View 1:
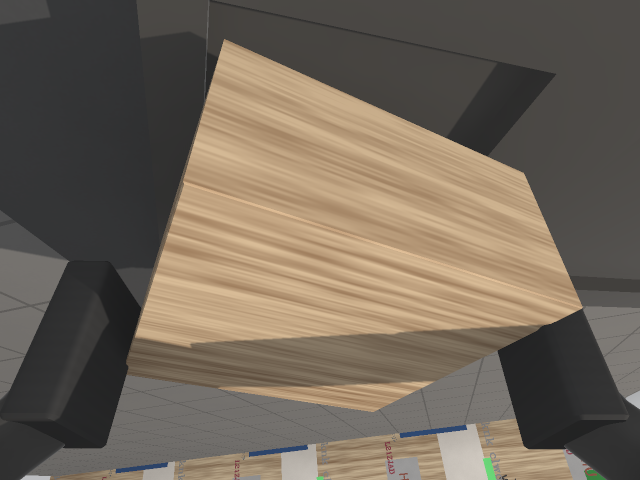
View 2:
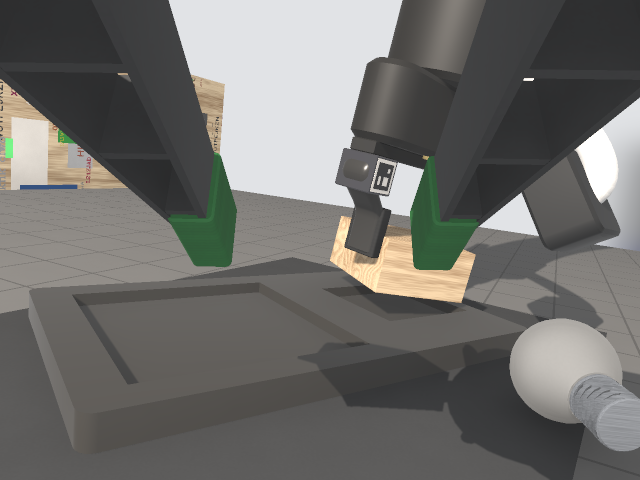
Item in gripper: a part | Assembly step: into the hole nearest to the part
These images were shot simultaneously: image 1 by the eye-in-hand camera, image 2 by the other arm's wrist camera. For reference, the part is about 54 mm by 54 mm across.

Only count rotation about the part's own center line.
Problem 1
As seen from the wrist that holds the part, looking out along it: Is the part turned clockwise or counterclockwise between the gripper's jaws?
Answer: Clockwise
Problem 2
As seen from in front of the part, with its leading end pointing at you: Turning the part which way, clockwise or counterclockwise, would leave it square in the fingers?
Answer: Clockwise
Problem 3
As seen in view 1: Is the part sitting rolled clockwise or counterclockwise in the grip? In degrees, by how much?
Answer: 26° clockwise
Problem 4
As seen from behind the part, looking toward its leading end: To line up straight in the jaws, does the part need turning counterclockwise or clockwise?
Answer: Counterclockwise
